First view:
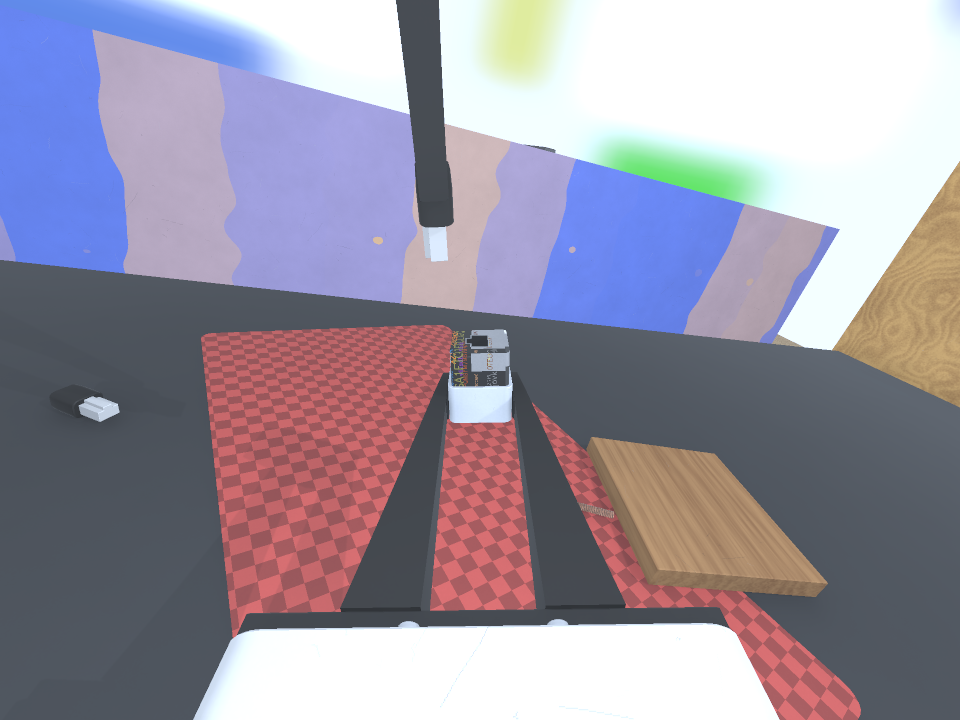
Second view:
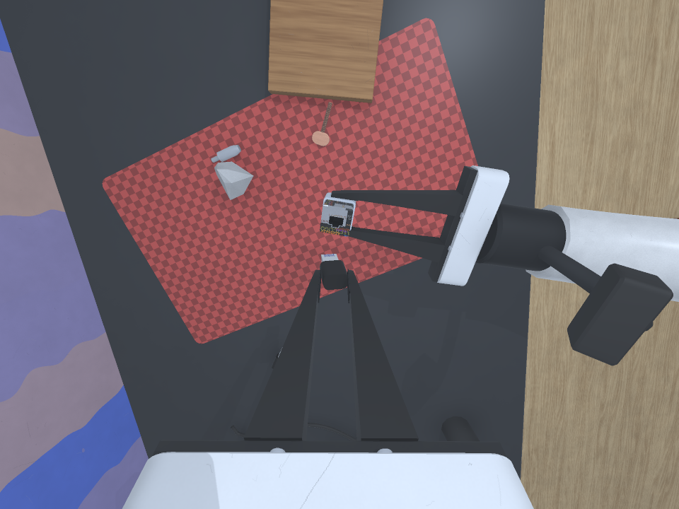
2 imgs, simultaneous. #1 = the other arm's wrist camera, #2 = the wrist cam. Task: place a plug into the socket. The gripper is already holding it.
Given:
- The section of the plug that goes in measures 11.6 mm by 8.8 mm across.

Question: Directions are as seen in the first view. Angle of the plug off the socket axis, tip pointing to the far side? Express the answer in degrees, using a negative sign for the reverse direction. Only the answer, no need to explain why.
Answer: 14.8
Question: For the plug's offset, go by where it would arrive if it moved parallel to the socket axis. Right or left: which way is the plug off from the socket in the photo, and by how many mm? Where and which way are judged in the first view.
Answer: Left, 16.1 mm
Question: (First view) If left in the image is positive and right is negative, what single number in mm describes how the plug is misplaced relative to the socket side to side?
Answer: +16.1 mm
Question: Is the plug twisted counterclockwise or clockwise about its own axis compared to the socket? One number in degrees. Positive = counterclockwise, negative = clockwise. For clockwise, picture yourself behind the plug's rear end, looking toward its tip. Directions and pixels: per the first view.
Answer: 7.3
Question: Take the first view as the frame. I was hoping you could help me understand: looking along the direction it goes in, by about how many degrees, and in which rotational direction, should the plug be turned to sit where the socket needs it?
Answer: 7.3° clockwise
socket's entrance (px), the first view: [479, 340]
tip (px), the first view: [438, 254]
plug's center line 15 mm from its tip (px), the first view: [436, 218]
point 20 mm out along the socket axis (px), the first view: [479, 297]
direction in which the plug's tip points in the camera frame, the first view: [0.00, 0.75, 0.66]
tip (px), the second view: [328, 257]
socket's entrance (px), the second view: [336, 220]
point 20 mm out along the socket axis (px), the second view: [333, 229]
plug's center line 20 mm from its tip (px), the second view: [332, 271]
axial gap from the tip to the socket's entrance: 38.4 mm
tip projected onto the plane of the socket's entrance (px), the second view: [333, 237]
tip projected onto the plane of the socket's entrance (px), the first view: [443, 341]
